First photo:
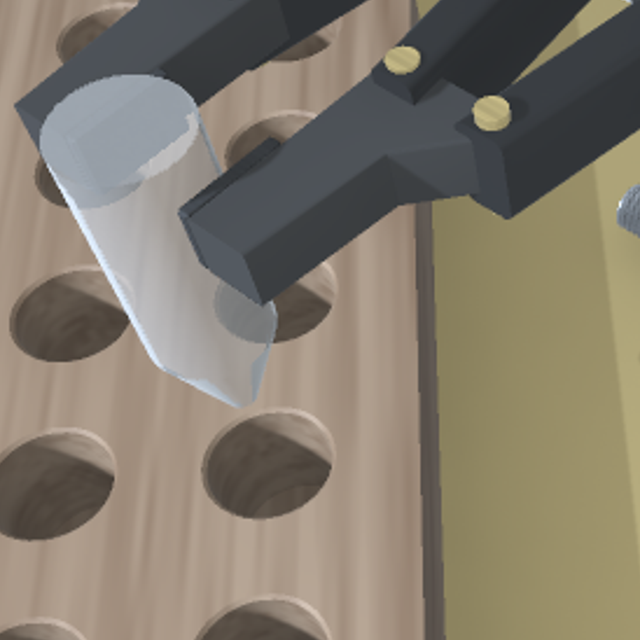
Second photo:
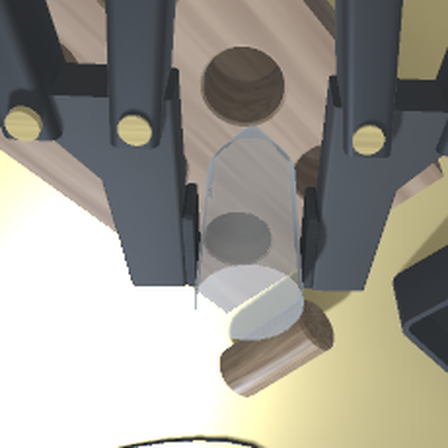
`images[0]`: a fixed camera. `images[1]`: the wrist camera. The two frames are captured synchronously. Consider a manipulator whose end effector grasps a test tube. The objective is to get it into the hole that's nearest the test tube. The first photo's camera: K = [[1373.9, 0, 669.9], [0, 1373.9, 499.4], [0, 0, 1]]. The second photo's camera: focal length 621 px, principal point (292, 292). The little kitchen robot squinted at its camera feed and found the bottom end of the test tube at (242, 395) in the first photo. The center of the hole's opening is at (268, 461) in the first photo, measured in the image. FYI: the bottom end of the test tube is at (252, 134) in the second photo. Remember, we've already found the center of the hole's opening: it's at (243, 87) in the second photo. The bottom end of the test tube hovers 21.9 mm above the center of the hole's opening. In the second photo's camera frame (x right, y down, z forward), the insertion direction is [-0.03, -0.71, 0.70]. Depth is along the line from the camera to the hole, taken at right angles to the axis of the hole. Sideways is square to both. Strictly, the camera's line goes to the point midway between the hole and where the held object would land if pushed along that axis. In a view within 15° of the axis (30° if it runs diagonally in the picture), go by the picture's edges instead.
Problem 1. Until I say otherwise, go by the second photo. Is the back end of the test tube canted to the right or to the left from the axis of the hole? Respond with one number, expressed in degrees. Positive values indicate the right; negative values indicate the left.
0.2
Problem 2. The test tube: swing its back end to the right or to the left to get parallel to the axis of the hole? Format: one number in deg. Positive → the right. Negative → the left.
-0.2
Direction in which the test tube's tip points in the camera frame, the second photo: [-0.04, -0.71, 0.70]
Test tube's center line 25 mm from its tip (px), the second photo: (251, 199)
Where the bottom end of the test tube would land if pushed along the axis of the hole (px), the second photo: (253, 89)
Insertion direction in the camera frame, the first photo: [0.00, 0.52, 0.86]
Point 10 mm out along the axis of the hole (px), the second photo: (243, 107)
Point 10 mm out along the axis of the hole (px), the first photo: (253, 428)
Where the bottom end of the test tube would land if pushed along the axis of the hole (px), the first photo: (277, 470)
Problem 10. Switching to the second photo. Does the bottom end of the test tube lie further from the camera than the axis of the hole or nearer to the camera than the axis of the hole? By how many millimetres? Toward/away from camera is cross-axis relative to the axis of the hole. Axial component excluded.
0.4 mm further
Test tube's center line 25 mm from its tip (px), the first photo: (194, 290)
